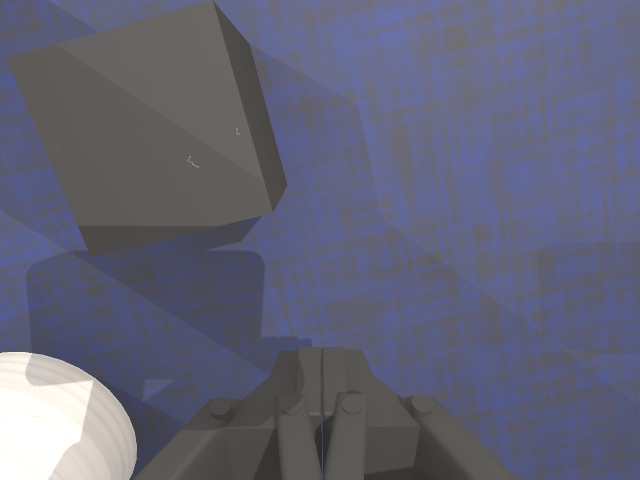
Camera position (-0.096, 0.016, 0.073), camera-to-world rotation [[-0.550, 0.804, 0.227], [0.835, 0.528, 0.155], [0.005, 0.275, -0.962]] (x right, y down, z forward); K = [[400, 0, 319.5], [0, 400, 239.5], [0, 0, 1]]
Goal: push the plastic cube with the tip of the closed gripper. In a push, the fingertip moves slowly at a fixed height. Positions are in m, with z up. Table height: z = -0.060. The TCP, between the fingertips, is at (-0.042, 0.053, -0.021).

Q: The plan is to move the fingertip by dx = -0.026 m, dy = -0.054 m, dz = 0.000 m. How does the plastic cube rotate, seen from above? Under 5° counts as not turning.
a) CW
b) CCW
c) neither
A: c

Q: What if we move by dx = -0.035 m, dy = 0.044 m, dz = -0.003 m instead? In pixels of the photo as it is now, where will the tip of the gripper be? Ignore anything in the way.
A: (523, 356)

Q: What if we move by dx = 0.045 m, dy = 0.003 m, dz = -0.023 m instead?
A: (258, 435)

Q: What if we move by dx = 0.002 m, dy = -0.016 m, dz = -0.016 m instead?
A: (273, 327)

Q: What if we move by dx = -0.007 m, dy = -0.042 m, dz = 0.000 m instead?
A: (195, 278)

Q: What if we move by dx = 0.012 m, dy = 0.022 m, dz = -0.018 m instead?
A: (355, 403)

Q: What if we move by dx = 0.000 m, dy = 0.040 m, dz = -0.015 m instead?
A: (423, 408)

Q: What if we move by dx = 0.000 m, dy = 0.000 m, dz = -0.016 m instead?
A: (321, 347)
